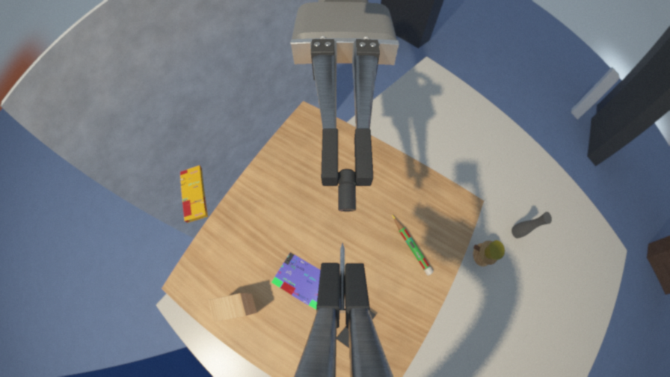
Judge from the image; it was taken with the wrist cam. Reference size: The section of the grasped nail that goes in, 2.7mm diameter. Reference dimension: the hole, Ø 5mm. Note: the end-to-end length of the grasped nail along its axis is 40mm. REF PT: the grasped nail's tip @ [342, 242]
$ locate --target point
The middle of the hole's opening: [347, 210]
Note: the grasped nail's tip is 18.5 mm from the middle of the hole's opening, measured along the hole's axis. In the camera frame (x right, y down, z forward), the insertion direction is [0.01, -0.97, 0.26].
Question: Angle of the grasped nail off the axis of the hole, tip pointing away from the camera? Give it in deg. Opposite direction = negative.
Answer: 26.0
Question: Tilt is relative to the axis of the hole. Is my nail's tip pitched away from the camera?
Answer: Yes.
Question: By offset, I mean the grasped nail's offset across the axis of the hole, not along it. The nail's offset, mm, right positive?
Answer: -3 mm
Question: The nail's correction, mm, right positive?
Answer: 3 mm
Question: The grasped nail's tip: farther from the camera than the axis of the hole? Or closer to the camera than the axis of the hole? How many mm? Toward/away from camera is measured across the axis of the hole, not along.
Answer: Can't tell exactly from this view: somewhere between 11 mm closer and 3 mm farther. A closer look or another angle would help.
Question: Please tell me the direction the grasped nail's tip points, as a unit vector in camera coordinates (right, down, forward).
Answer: [0.02, -0.76, 0.65]
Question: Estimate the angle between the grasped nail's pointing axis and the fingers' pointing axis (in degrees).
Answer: 30.8
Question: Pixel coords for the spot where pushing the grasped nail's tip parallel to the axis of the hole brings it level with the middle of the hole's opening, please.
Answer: [342, 210]
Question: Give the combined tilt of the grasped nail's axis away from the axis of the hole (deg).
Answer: 26.0
